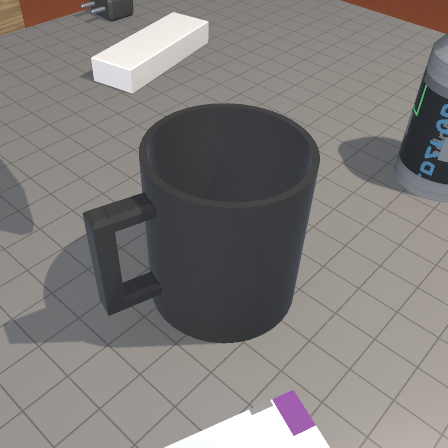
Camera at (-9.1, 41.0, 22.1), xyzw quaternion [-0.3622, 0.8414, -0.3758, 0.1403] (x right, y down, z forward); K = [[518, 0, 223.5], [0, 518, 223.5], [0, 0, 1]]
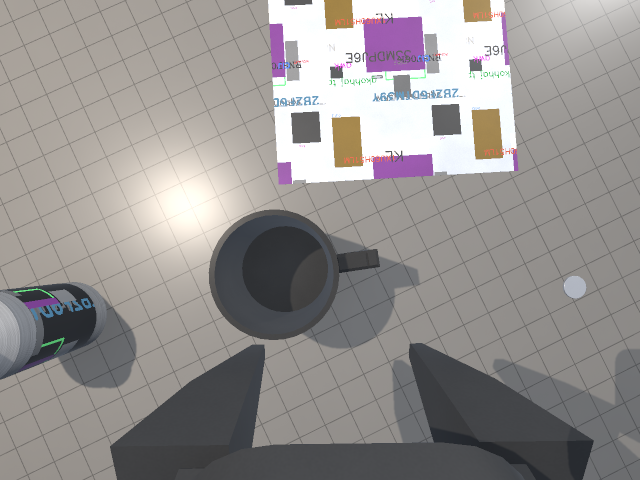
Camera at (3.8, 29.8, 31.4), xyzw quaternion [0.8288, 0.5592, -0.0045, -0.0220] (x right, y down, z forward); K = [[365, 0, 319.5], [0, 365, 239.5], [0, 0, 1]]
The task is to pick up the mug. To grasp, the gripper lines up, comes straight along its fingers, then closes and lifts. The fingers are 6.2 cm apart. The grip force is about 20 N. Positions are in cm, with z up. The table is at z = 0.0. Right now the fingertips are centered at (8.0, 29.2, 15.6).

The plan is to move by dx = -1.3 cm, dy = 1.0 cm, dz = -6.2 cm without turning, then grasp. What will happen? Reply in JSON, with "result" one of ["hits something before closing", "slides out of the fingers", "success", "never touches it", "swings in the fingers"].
{"result": "never touches it"}
